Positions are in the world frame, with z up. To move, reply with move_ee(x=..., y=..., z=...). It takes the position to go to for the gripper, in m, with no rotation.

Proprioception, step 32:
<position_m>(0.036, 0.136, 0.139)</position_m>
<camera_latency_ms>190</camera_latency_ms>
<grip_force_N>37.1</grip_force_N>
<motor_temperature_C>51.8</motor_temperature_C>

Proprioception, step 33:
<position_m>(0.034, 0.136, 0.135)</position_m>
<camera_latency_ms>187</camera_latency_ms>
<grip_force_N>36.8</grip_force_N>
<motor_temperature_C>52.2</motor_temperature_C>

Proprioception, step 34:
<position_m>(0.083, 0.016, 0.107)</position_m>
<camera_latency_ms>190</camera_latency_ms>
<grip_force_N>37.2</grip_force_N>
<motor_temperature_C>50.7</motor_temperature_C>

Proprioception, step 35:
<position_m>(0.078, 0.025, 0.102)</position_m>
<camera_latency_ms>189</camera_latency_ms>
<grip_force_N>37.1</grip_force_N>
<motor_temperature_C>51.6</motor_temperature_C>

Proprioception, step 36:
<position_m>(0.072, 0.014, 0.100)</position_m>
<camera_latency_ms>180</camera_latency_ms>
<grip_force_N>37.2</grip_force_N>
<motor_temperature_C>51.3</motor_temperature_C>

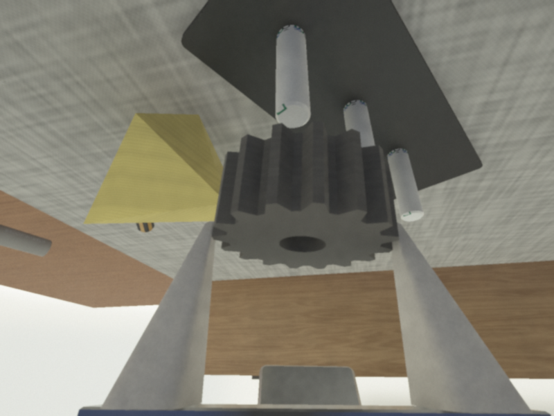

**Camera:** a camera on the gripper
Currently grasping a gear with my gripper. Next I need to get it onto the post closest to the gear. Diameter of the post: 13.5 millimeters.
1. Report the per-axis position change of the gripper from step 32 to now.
(0.036, -0.122, -0.039)

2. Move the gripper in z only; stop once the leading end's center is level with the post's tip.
move_ee(x=0.072, y=0.014, z=0.072)

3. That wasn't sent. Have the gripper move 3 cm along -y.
move_ee(x=0.072, y=-0.016, z=0.100)
